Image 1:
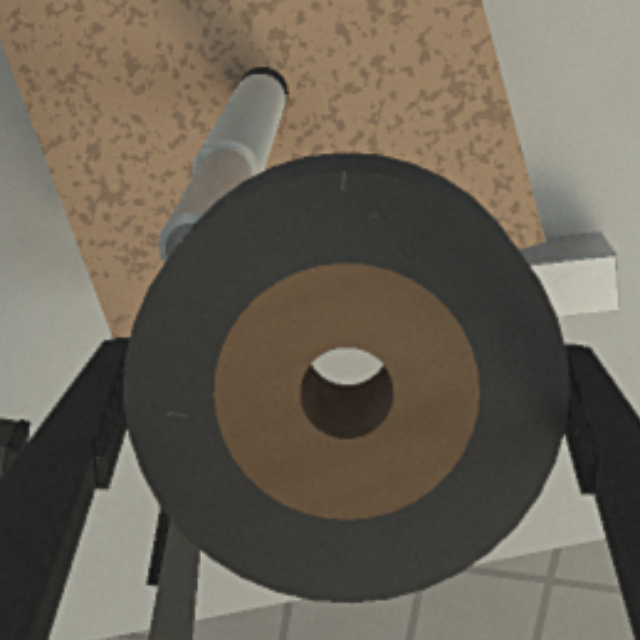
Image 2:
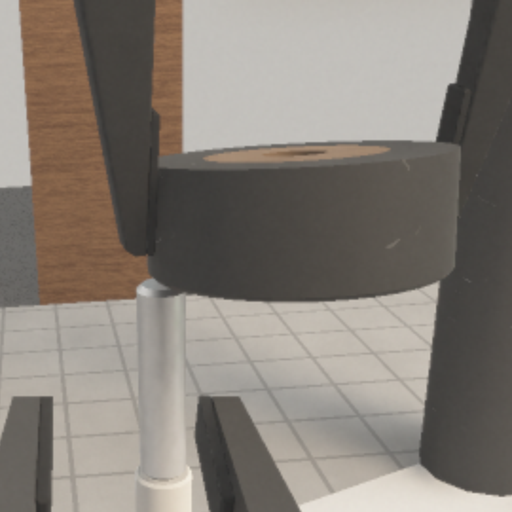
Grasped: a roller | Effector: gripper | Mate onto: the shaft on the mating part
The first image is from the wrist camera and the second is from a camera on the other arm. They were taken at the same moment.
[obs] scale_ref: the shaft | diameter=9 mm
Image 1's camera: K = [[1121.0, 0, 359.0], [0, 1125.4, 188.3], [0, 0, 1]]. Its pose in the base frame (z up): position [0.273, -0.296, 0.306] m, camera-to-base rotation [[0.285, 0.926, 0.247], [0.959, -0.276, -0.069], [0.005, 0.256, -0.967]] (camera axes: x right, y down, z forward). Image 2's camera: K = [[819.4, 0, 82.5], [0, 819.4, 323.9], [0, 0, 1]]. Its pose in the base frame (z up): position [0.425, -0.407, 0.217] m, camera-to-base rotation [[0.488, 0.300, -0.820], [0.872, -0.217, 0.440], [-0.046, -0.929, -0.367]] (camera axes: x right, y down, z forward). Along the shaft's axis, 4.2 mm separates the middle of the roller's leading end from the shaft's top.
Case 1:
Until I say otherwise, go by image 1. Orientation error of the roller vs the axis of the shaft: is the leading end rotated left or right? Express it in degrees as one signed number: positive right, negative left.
1
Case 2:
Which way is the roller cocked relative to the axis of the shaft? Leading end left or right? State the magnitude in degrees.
1° right
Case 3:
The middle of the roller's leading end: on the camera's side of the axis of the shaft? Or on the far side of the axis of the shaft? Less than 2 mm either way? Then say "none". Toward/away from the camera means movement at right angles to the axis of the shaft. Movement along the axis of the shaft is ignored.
far side
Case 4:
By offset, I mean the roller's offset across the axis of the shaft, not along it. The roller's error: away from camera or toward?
Away from the camera.
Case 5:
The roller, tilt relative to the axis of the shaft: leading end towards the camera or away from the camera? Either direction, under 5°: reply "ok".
away
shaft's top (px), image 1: (192, 248)
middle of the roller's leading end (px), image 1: (347, 344)
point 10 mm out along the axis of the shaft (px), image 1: (180, 274)
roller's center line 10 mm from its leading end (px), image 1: (347, 368)
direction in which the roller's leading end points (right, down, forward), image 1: [-0.01, -0.15, 0.99]
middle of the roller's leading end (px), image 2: (294, 267)
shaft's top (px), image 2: (161, 283)
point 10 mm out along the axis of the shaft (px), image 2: (160, 229)
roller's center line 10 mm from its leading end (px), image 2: (294, 208)
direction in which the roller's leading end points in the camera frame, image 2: [0.07, 0.96, 0.26]
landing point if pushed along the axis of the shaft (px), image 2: (293, 290)
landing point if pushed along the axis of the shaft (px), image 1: (347, 332)
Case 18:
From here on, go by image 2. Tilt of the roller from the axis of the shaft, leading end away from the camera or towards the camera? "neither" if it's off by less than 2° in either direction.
towards
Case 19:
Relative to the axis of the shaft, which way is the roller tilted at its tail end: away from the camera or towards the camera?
away
